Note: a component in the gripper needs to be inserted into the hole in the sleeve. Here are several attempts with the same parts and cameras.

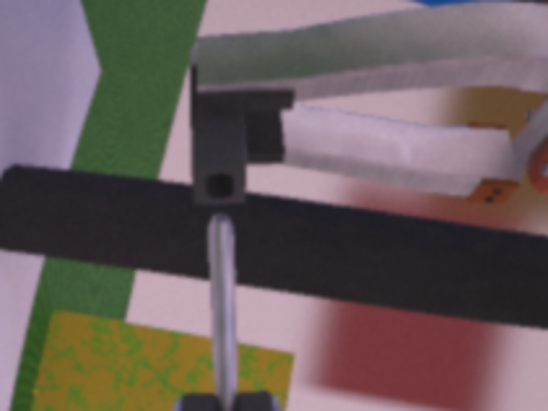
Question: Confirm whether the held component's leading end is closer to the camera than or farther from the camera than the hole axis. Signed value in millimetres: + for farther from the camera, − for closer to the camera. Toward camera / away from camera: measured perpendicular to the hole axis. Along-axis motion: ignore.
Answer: 0.0
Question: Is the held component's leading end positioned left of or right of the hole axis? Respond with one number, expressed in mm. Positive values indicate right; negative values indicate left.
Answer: 0.0
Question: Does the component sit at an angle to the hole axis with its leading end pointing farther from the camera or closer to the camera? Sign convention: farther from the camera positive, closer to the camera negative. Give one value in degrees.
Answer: 0
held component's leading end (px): [220, 219]
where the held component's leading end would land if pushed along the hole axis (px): [219, 186]
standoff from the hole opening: 10.6 mm

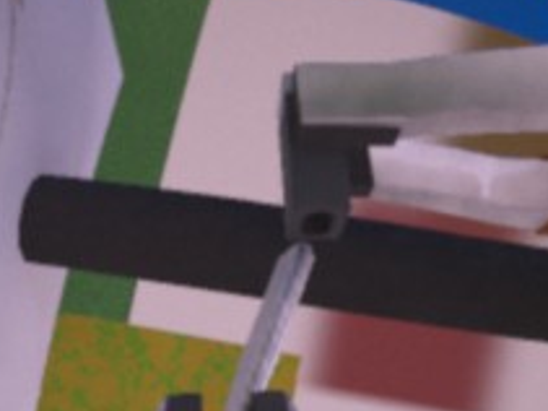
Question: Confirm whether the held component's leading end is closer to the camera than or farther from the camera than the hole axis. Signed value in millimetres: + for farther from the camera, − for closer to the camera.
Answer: 15.6
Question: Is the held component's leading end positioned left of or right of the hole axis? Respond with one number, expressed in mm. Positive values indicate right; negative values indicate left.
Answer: -5.7
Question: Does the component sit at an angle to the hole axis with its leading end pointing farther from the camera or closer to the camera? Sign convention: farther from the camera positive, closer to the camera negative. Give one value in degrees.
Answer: 16
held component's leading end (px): [299, 248]
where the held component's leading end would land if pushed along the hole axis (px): [299, 245]
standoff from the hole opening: 1.0 mm

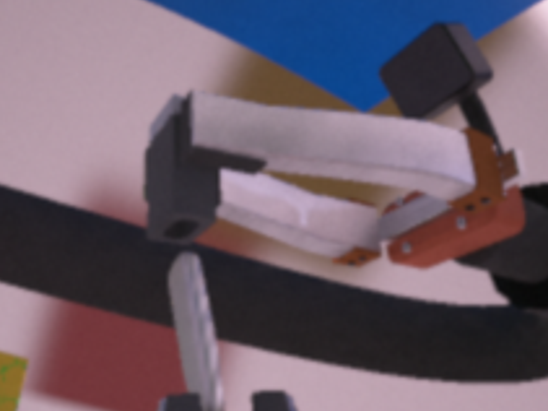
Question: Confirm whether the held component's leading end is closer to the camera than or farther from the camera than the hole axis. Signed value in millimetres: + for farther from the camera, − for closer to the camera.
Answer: 0.1
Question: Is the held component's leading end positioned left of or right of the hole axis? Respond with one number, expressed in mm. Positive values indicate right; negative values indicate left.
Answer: 0.2
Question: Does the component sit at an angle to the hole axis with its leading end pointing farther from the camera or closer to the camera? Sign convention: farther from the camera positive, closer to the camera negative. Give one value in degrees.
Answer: 22
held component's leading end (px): [181, 260]
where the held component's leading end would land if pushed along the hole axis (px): [181, 229]
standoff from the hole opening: 10.6 mm
